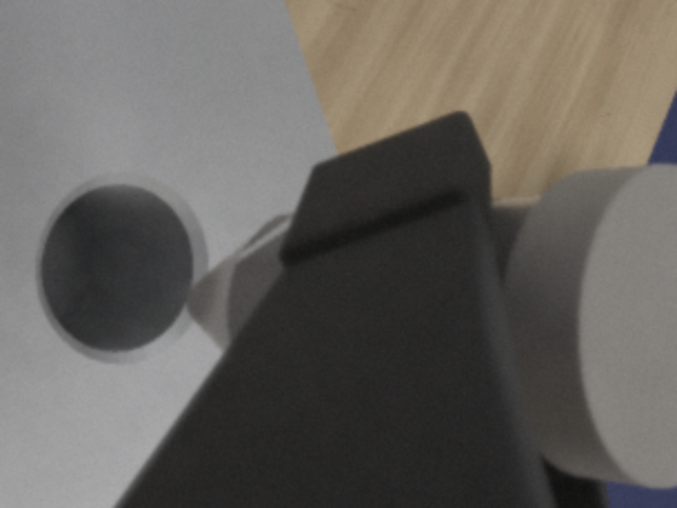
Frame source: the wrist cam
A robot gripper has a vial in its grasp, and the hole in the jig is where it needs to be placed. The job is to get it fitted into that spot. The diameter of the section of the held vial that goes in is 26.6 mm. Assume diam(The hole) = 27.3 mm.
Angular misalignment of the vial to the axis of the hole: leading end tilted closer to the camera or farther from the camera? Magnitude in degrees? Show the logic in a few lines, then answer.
Leading end at (205, 301)
50 mm back along its center line: (452, 313)
If it were straight, that would be at (454, 308)
The difference has a component of 1.6 px closer to the camera
At about 5.71 px/mm, that's 1.6 / 5.71 = 0.3 mm
Its rear end leans asin(0.3 / 50) = 0° that way
Final answer: 0 degrees

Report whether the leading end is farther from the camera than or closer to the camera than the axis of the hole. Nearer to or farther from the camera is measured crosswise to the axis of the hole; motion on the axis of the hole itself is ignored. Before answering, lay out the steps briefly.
Leading end at (205, 301), hole at (128, 267)
Gap along the axis ≈ 20.6 mm
Pushed straight in, it lands at (130, 300)
Its miss has a component of 3.8 px farther from the camera
Scale that way ≈ 5.58 px/mm
Offset = 3.8 / 5.58 = 0.7 mm
Final answer: Farther
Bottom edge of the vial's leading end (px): (204, 324)
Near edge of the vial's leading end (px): (186, 302)
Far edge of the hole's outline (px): (199, 269)
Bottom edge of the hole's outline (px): (125, 352)
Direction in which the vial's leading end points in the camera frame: [-0.75, 0.04, 0.66]
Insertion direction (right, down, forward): [-0.75, 0.05, 0.66]
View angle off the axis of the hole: 31 degrees
